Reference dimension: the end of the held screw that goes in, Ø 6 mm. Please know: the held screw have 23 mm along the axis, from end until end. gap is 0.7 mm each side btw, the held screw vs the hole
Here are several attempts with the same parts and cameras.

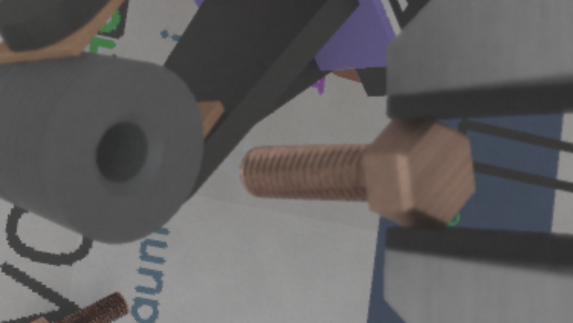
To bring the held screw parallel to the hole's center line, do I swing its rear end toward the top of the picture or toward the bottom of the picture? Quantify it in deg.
down, 11°
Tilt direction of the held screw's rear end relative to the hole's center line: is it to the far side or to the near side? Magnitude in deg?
near side, 3°
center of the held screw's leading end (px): (258, 171)
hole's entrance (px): (129, 154)
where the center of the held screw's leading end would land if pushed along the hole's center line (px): (206, 157)

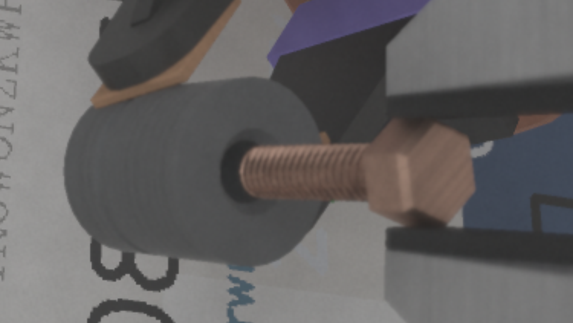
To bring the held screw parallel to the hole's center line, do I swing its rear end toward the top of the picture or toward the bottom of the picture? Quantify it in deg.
0°
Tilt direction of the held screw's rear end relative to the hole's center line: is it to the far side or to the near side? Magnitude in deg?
0°
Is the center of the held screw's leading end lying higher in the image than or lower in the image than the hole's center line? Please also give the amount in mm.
0 mm
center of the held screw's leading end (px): (258, 171)
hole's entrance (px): (253, 171)
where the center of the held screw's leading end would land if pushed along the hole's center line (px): (253, 171)

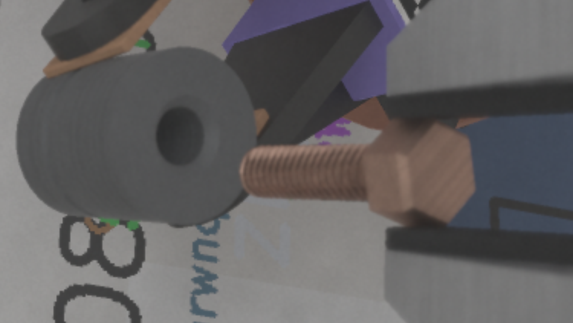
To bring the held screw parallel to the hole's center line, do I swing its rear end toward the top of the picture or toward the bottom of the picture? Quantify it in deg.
0°
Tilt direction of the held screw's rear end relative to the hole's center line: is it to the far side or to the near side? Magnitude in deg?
0°
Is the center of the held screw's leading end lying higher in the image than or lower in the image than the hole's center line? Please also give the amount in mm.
lower, 4 mm
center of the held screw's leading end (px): (258, 171)
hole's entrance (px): (187, 135)
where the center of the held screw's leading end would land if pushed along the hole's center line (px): (197, 171)

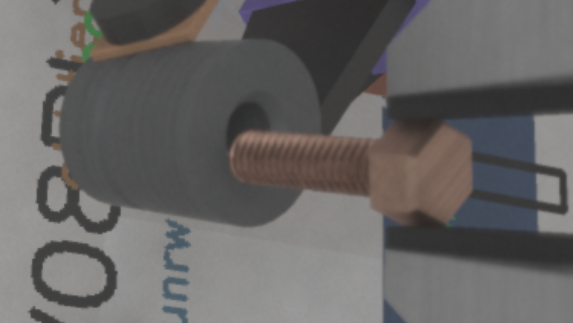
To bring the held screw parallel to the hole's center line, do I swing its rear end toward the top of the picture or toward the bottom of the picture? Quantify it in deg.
0°
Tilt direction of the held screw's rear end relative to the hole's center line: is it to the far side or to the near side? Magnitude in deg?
0°
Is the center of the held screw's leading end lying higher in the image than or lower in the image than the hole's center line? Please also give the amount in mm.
lower, 3 mm
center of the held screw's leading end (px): (246, 156)
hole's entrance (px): (257, 134)
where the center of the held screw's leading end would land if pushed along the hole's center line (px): (234, 155)

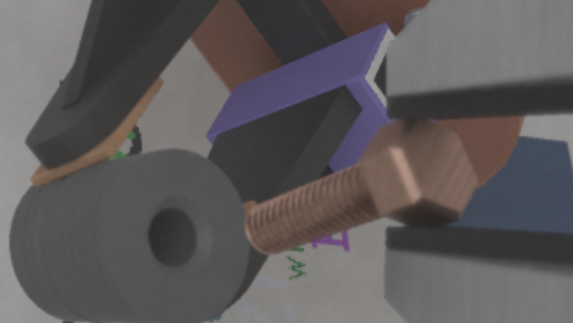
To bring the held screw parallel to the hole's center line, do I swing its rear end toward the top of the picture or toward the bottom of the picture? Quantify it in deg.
down, 12°
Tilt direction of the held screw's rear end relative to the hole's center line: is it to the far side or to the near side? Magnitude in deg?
far side, 1°
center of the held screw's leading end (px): (264, 230)
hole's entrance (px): (179, 236)
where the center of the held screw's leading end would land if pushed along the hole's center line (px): (196, 235)

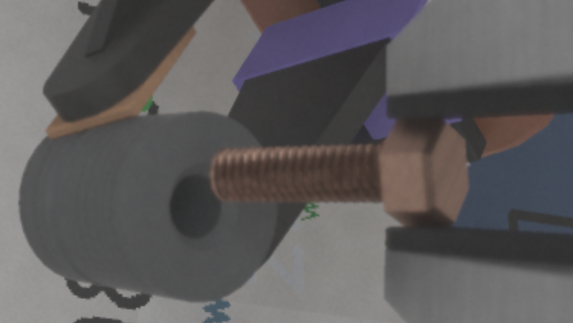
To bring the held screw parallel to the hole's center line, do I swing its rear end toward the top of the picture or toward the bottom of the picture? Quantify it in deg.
down, 2°
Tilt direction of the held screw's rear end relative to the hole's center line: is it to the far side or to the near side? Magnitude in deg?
far side, 18°
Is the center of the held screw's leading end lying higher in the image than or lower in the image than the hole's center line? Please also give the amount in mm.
higher, 4 mm
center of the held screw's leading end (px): (223, 175)
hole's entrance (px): (203, 207)
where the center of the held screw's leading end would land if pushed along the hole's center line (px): (201, 174)

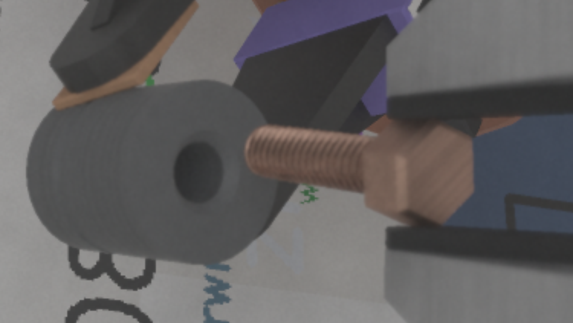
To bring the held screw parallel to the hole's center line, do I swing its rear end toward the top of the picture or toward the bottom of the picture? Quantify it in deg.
up, 6°
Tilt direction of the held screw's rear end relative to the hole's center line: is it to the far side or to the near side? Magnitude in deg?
near side, 2°
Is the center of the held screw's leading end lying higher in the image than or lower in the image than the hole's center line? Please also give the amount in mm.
higher, 3 mm
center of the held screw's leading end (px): (264, 150)
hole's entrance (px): (206, 172)
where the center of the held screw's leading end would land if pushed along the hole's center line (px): (230, 151)

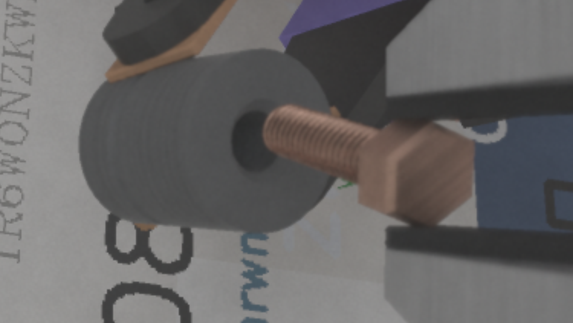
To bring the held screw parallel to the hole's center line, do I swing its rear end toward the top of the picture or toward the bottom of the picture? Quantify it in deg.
up, 13°
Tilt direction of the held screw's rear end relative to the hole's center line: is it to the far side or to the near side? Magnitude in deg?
near side, 9°
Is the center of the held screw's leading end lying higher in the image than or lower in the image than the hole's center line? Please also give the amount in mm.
higher, 1 mm
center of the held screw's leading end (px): (284, 129)
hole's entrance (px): (263, 141)
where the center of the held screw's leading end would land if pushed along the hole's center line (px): (261, 130)
